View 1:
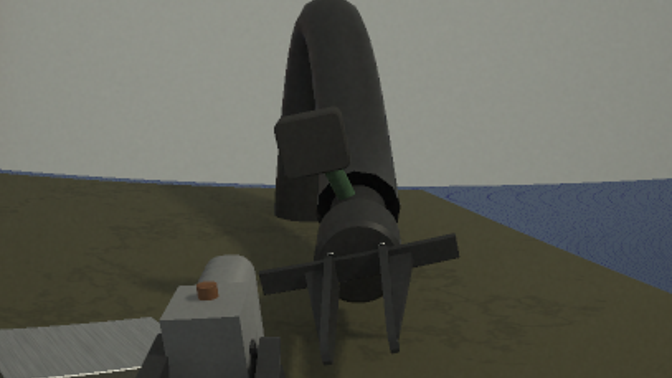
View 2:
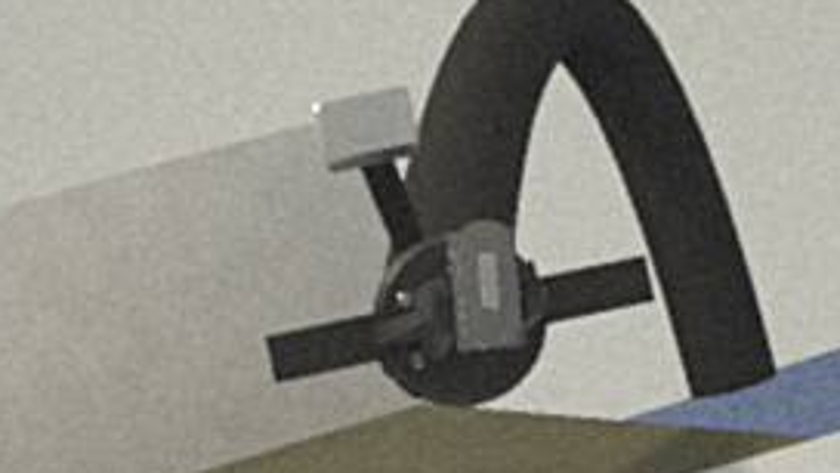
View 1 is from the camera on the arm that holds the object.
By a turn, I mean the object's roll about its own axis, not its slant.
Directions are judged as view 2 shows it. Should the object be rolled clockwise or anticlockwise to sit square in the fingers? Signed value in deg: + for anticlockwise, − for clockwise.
7
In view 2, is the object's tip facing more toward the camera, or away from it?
toward
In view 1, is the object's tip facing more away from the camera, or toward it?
away
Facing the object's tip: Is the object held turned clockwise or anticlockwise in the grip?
clockwise
